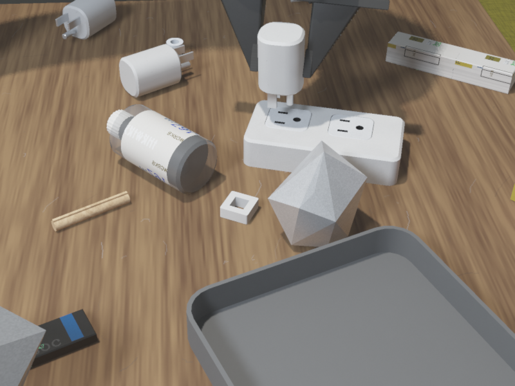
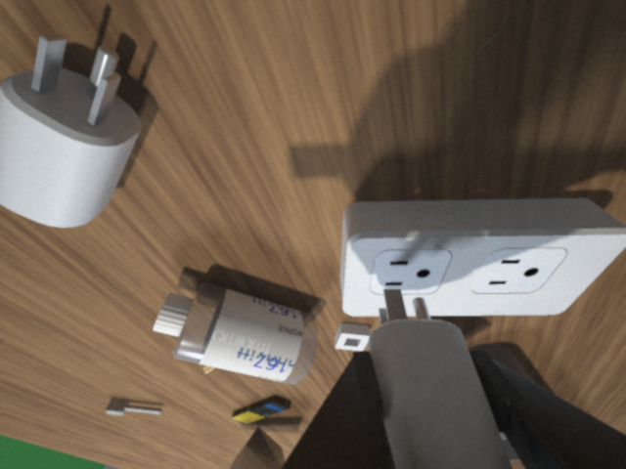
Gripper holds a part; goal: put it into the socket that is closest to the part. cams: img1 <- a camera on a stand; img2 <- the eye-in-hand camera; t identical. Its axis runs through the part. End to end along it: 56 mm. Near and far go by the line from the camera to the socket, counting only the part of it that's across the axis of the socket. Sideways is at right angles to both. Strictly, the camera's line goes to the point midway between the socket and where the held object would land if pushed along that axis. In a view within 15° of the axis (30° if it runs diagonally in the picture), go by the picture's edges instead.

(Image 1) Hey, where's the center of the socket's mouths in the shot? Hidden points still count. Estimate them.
(288, 118)

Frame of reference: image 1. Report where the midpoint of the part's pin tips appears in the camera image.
(281, 103)

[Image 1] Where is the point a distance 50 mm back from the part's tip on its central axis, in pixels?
(281, 39)

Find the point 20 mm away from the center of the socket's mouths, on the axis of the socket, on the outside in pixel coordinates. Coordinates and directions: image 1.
(289, 93)

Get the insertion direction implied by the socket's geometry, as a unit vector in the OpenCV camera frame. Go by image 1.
[-0.02, 0.78, 0.62]

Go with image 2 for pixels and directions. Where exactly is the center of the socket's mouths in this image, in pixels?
(408, 273)

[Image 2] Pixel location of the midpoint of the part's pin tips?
(402, 299)

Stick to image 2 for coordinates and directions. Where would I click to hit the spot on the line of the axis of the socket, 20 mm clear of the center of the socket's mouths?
(423, 315)

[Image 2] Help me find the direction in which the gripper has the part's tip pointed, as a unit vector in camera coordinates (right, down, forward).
[0.04, -0.69, 0.73]

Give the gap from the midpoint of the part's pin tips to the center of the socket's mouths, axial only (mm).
12.2 mm

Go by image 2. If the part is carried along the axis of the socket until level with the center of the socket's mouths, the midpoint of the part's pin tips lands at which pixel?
(395, 275)

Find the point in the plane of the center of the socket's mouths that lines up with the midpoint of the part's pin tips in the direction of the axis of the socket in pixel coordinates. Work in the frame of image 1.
(280, 118)

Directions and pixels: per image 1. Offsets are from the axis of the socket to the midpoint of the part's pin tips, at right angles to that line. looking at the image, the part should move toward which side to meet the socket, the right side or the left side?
the right side

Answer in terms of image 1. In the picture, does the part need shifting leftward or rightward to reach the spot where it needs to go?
It needs shifting rightward.

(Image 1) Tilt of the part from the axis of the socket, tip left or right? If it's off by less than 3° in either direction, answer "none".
none

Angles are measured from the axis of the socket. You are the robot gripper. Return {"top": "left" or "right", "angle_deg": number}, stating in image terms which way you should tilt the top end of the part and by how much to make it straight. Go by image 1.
{"top": "right", "angle_deg": 2}

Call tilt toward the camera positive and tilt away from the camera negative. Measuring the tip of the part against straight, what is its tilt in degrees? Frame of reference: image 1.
-3°

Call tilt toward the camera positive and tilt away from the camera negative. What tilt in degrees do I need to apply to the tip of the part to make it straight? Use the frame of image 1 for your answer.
+3°

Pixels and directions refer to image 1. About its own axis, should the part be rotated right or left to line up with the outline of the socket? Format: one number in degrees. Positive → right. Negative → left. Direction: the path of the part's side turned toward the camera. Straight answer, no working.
0
